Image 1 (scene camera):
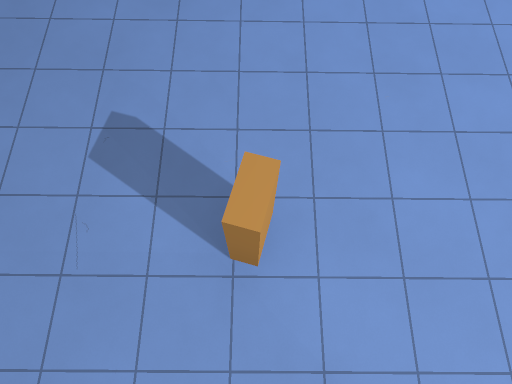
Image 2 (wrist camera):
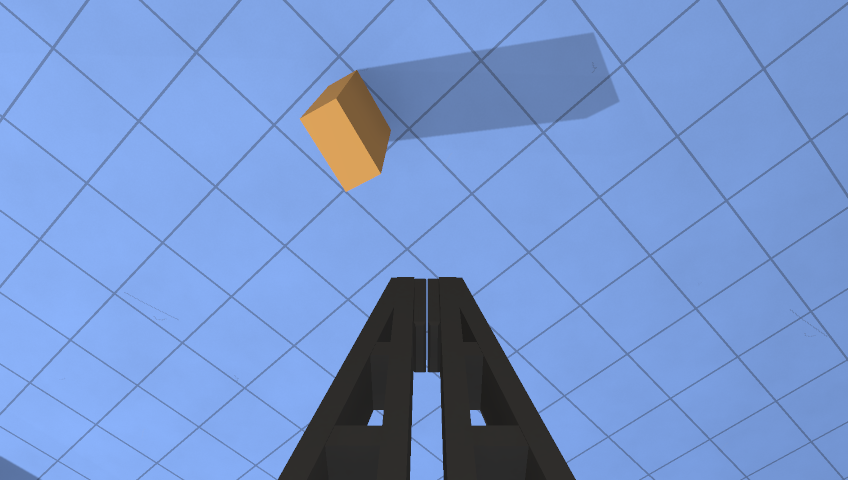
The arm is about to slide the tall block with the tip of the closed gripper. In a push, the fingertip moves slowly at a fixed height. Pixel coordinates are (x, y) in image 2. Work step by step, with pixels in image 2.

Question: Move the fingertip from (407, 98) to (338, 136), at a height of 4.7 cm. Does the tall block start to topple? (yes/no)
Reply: Center of mass: (351, 125)
The push is 4.7 cm up, and the edge of the base is 0.9 cm past the center of mass.
Tipping takes table friction over about 0.2, and most tables have more.
Answer: yes
